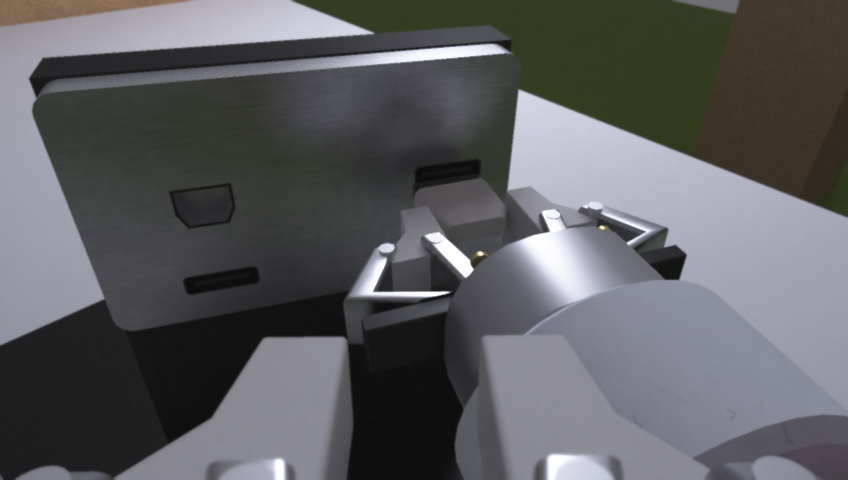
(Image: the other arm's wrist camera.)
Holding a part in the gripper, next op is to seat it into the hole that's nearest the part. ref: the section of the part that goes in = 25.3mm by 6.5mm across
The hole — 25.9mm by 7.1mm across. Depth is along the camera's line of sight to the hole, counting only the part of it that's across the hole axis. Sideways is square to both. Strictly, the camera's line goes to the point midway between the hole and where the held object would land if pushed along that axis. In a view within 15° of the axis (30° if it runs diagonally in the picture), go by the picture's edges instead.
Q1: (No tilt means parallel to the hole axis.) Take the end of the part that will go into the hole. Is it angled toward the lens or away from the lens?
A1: Away from the lens

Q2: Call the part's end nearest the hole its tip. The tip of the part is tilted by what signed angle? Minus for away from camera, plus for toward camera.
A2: -2.2°

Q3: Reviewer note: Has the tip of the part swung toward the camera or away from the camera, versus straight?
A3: The tip has swung 2.2° away from the camera.

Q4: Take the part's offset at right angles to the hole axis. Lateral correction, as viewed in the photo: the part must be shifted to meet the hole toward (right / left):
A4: Right

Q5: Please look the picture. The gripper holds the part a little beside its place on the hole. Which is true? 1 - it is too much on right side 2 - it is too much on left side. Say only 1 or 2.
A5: 2

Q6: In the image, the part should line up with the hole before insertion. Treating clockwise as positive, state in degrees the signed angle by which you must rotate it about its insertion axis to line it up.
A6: +2.1°

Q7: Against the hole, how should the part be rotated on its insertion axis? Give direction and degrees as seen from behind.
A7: Clockwise 2.1°

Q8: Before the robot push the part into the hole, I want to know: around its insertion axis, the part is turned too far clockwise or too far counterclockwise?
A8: Too far counterclockwise

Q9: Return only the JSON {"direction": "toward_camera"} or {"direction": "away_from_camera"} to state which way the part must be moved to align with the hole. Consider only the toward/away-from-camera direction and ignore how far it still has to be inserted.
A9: {"direction": "away_from_camera"}

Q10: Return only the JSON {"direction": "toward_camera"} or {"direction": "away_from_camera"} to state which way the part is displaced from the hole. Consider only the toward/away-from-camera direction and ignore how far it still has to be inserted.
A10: {"direction": "toward_camera"}
